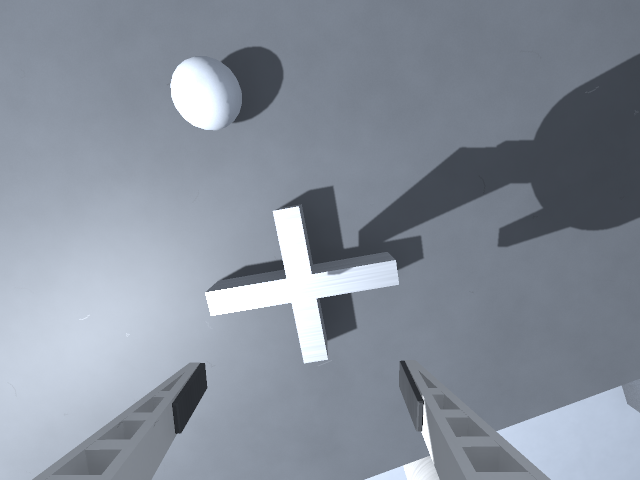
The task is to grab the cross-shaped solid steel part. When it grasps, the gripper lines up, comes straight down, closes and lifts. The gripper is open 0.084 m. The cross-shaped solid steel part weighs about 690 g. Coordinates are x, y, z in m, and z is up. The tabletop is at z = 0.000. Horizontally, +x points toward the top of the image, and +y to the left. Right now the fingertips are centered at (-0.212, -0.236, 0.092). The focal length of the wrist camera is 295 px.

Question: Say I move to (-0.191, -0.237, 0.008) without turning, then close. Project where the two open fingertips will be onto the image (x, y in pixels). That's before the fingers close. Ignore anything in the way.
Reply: (251, 275) and (370, 273)

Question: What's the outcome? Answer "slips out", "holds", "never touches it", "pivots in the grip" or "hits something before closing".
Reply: hits something before closing

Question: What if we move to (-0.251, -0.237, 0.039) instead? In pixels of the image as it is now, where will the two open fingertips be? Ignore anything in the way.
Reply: (243, 379) and (375, 378)

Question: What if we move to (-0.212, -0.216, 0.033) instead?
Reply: (210, 317) and (342, 315)

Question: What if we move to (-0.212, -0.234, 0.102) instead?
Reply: (190, 390) and (398, 388)

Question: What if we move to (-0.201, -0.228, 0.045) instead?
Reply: (221, 307) and (364, 305)

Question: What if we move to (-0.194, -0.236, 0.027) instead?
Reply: (243, 287) and (374, 285)

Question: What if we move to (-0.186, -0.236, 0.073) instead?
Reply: (217, 301) and (390, 299)

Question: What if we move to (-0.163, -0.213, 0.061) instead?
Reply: (177, 251) and (341, 249)

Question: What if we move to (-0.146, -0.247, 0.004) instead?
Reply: (264, 209) and (385, 207)
